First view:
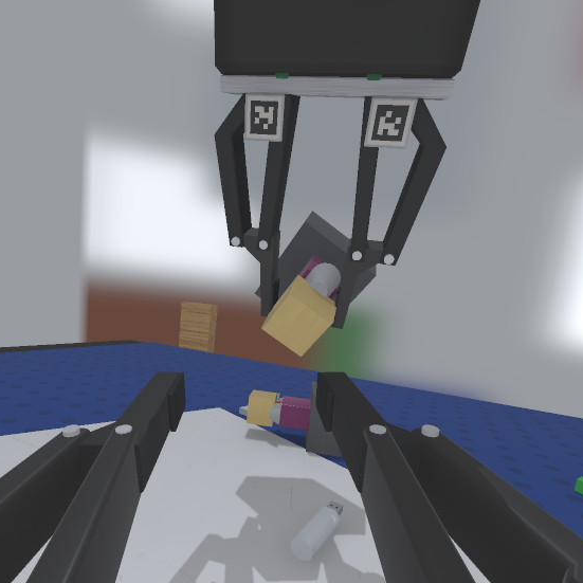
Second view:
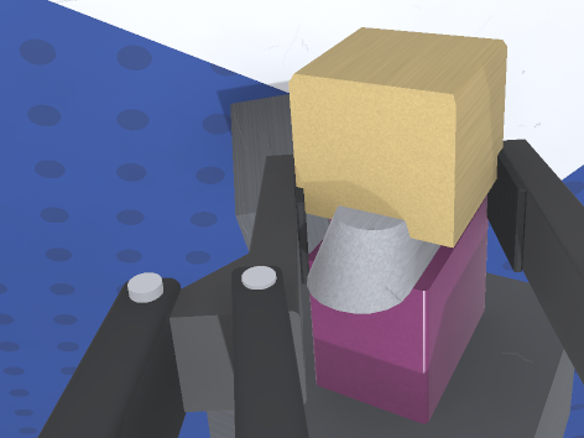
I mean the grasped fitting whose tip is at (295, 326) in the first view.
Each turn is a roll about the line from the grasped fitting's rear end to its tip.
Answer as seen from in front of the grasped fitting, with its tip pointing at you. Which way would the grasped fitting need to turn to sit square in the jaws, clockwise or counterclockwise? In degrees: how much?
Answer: 30° counterclockwise
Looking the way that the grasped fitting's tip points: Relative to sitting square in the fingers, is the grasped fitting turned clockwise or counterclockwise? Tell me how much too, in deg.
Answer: 30° counterclockwise
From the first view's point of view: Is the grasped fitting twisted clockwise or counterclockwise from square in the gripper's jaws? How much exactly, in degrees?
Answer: 30° clockwise
